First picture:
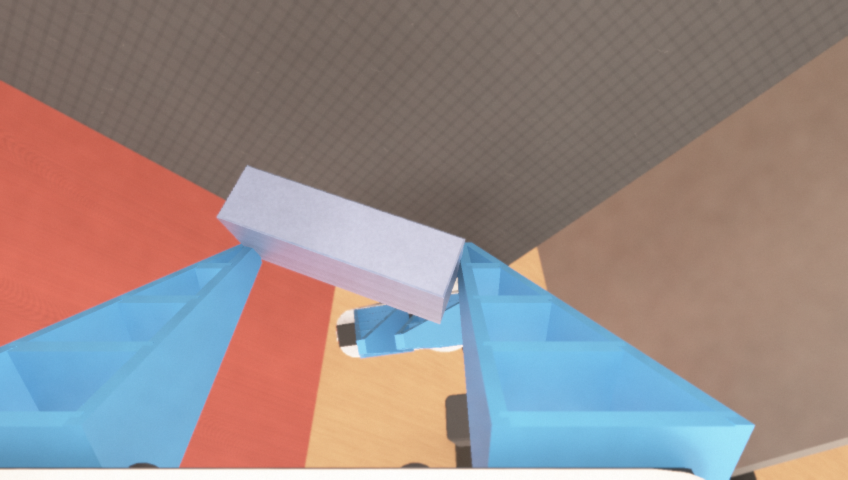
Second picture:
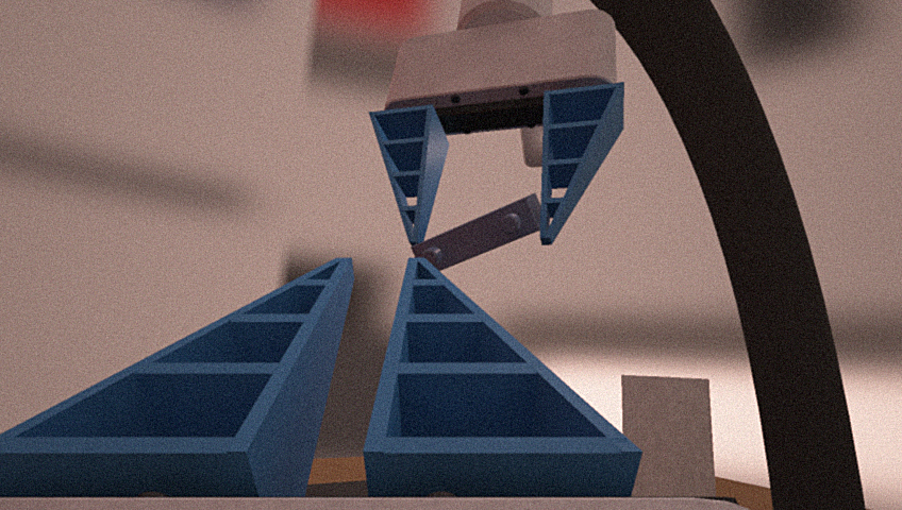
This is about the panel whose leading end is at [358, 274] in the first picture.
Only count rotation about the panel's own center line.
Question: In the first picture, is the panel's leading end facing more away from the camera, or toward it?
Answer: away
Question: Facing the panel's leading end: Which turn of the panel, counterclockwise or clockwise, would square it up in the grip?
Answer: clockwise
